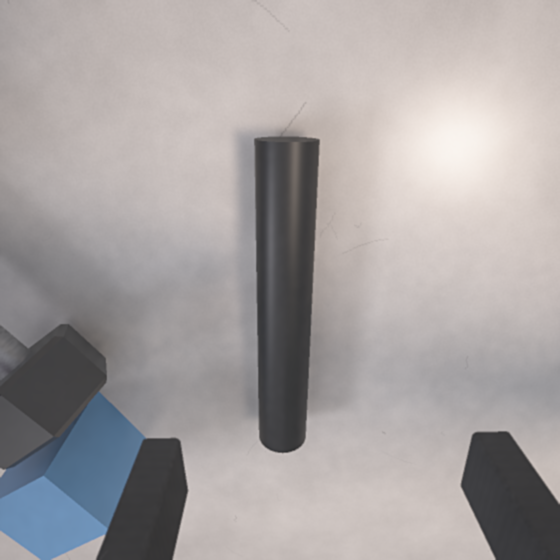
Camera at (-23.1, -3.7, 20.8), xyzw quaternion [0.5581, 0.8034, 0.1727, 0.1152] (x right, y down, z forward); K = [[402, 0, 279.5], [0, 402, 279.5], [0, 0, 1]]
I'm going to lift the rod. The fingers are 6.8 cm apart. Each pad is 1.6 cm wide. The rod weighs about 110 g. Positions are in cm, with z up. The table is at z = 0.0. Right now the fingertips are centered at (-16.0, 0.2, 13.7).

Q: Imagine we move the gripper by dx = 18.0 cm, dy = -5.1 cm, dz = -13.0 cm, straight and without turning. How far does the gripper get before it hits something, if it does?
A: About 15.0 cm

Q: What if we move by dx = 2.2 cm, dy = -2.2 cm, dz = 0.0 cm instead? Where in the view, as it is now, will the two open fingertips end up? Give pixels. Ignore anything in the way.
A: (77, 503) and (342, 498)

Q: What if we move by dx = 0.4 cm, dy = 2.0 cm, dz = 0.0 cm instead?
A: (256, 496) and (523, 491)

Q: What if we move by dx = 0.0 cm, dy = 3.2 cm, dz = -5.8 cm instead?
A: (297, 362) and (473, 358)

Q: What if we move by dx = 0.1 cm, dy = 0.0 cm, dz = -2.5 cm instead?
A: (201, 400) and (427, 396)

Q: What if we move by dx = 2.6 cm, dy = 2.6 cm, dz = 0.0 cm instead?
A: (252, 553) and (497, 549)

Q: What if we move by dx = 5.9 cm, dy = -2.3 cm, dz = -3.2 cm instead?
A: (101, 486) and (288, 483)

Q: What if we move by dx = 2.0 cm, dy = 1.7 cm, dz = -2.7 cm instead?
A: (237, 452) and (443, 448)
